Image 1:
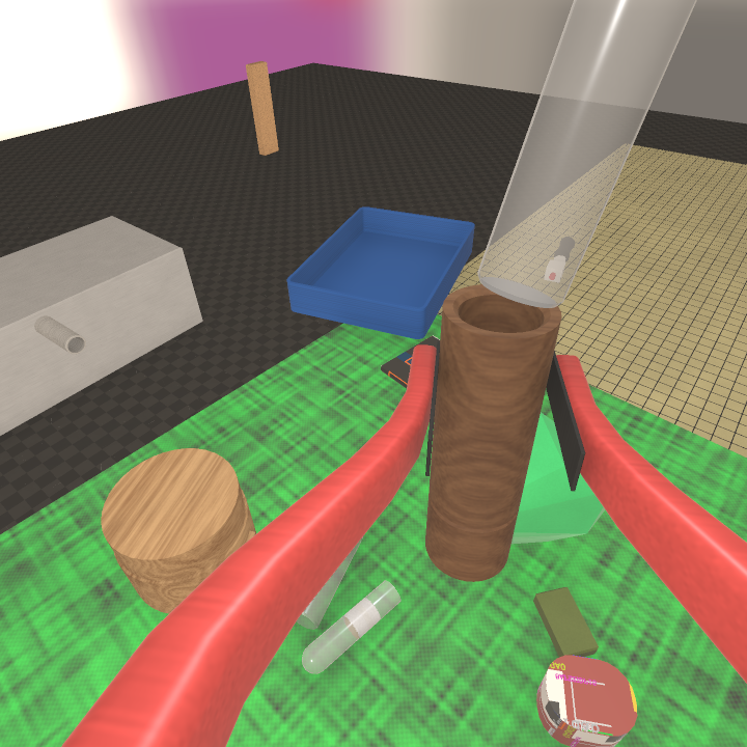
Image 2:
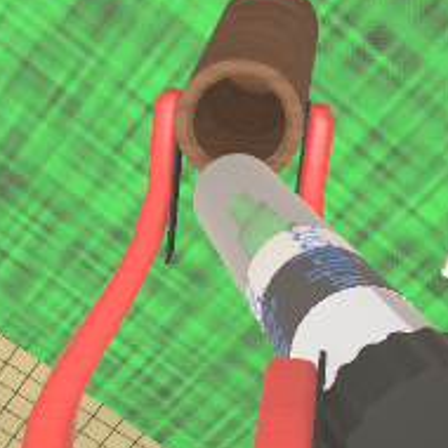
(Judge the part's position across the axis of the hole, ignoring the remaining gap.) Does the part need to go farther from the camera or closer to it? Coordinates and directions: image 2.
Closer to the camera, by 9 mm.

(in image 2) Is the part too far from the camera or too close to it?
Too far from the camera, by 9 mm.

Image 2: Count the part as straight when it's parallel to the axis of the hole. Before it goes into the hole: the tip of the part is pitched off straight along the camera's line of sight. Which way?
Away from the lens

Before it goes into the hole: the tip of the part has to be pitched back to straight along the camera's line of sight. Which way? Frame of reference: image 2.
Toward the lens

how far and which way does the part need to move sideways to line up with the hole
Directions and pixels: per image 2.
3 mm left

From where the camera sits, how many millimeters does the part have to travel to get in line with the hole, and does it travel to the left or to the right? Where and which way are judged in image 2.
3 mm, to the left

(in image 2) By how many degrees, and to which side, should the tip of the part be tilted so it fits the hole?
12° to the right

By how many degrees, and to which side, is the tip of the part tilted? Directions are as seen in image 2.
12° to the left
